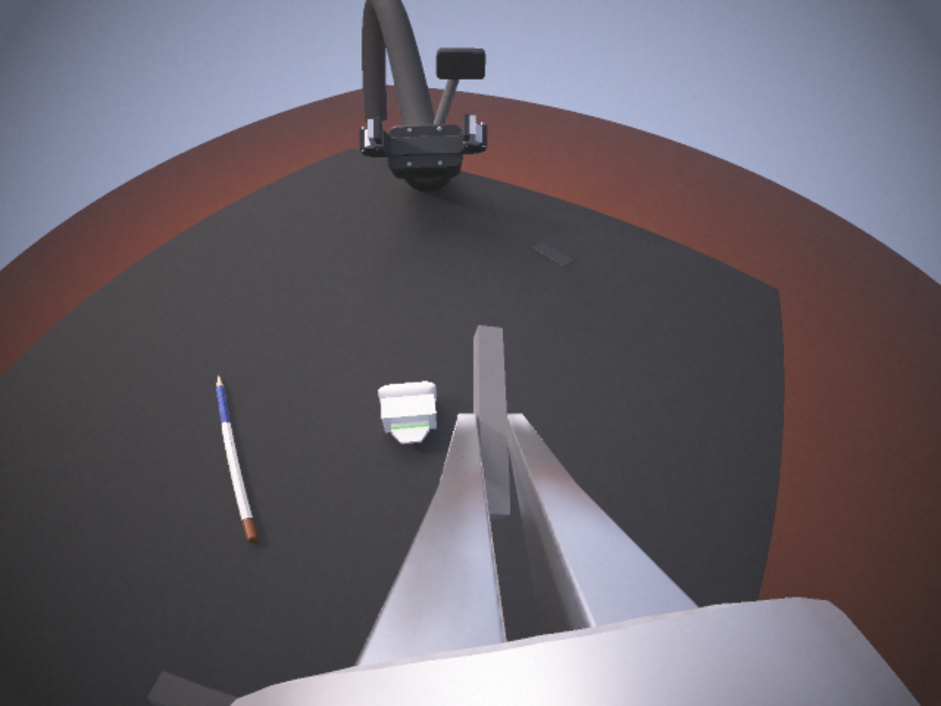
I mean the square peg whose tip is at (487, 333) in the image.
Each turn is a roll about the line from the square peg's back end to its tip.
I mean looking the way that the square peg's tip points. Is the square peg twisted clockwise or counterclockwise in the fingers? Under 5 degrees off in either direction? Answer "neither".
clockwise
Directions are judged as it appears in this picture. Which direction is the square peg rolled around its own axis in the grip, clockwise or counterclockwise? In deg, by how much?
clockwise, 9.6 degrees
